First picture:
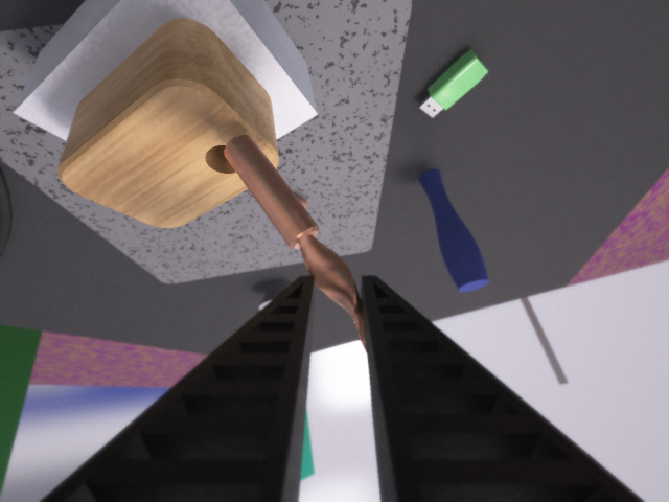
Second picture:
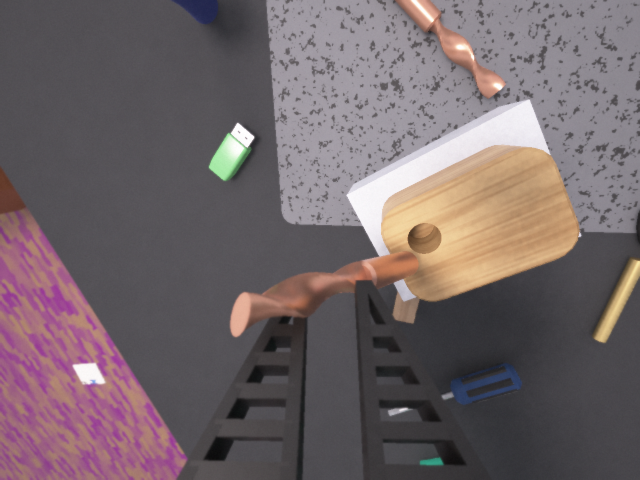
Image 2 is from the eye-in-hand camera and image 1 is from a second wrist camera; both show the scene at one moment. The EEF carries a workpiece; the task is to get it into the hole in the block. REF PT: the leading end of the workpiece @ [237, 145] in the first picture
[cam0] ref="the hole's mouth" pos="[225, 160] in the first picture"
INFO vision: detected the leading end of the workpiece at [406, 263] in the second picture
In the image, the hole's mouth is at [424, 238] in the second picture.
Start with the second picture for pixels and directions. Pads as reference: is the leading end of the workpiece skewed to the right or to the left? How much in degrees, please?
right, 36 degrees
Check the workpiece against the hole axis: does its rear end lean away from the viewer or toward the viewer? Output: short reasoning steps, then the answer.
Leading end at [406, 263]
50 mm back along its center line: [345, 282]
If it were straight, that would be at [417, 330]
The difference has a component of 49.5 px toward the viewer
At about 2.99 px/mm, that's 49.5 / 2.99 = 16.6 mm
Its rear end leans asin(16.6 / 50) = 19° that way, so its leading end points away from the viewer
Final answer: toward
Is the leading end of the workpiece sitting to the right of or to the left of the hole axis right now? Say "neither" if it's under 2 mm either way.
left
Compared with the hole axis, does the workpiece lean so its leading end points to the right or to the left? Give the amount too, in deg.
right, 21 degrees
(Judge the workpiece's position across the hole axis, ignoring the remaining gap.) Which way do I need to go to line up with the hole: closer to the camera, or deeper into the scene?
Closer to the camera.
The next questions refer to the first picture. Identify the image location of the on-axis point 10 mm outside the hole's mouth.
[226, 180]
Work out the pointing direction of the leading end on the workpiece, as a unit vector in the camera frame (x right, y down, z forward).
[-0.59, -0.79, 0.19]
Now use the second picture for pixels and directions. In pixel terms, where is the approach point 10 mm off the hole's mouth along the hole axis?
[427, 246]
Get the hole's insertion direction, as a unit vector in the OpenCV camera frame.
[0.20, -0.32, 0.93]
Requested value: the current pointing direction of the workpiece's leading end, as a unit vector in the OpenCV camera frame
[0.61, -0.06, 0.79]
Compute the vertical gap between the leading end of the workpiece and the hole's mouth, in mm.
4.7 mm
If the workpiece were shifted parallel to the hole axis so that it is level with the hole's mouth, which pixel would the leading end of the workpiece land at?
[406, 259]
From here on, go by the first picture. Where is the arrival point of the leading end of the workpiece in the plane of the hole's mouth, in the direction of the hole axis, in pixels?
[237, 135]
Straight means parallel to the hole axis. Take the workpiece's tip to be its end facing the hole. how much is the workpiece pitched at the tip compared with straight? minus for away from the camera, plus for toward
+6°
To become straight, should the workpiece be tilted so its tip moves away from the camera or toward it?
It should be tilted so its tip moves away from the camera.
